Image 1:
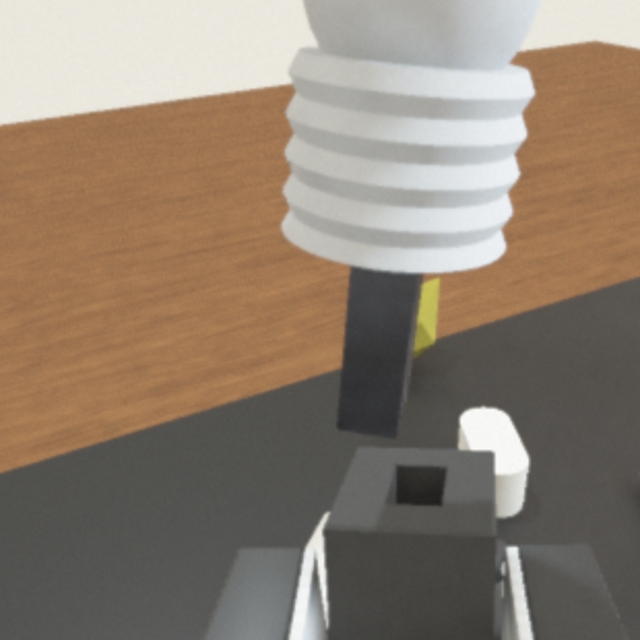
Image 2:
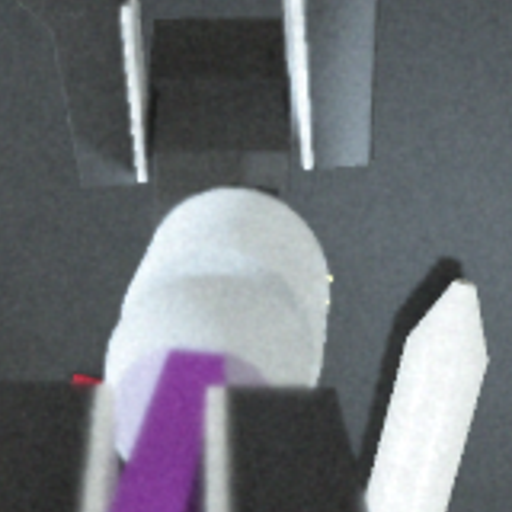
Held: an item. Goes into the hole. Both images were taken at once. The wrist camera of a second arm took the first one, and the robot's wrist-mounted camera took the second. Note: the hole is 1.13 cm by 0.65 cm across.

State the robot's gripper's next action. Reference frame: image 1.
Swing the item's rear end 8 degrees left and 9 degrees away from the camera, pivoting on its tip. Shift the item 5 mm right and 7 mm away from the camera. Then push it straight in.
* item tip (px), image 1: [374, 411]
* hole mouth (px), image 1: [417, 483]
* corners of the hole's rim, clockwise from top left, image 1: [395, 464], [447, 465], [441, 505], [384, 503]
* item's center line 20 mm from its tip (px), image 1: [394, 224]
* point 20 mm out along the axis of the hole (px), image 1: [415, 319]
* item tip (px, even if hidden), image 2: [253, 224]
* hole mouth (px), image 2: [220, 226]
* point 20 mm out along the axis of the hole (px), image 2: [223, 306]
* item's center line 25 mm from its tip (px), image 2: [228, 309]
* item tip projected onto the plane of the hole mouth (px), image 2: [250, 181]
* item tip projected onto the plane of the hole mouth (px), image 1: [377, 509]

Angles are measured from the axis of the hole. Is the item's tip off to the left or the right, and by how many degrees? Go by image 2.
The right, 8°

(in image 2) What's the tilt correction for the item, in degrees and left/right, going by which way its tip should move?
8° left
